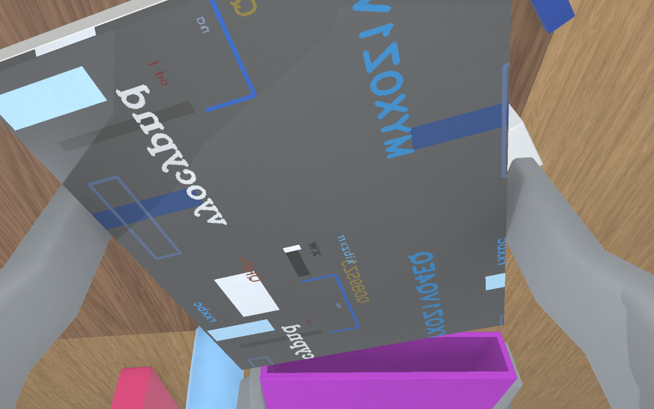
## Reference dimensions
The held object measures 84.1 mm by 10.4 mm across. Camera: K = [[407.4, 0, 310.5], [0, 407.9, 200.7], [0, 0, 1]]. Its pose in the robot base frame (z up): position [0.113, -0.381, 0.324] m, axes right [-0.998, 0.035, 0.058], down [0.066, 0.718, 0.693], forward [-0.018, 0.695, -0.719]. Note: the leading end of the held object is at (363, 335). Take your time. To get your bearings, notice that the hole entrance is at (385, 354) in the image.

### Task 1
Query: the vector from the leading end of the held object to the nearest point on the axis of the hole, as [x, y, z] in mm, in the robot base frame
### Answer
[-10.3, 0.2, -3.4]
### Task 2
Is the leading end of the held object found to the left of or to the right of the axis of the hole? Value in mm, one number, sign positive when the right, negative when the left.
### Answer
-8
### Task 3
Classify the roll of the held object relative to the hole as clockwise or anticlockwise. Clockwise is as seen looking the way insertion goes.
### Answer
anticlockwise
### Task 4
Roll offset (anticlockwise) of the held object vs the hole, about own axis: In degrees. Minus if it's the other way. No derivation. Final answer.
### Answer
+2
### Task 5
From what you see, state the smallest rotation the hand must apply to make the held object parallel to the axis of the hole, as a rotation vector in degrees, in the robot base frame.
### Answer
[-2, 0, -17]
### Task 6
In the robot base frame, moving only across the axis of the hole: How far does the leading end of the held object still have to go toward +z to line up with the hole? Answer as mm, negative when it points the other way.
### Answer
-3
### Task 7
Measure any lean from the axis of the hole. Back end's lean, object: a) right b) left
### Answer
b
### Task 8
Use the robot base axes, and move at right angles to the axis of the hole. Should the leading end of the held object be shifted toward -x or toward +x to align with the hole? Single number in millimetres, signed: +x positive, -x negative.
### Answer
-10
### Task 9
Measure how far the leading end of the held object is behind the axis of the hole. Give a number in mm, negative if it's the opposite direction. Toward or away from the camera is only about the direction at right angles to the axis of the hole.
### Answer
-7
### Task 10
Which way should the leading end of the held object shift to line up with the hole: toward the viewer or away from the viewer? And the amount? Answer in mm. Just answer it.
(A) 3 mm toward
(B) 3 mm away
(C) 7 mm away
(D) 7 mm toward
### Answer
C
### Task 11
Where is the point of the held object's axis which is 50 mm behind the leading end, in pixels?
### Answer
(320, 237)
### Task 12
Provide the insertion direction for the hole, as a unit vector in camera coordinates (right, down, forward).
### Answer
[0.01, 0.72, 0.70]
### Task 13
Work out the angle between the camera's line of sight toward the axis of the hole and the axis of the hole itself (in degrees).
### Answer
27 deg
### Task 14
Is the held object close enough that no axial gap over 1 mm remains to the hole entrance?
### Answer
no
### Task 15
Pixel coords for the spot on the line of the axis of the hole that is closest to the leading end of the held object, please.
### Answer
(393, 324)
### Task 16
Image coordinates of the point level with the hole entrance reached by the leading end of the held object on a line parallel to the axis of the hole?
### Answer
(358, 365)
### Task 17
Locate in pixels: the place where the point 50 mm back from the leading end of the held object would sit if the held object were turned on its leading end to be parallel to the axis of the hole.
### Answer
(380, 234)
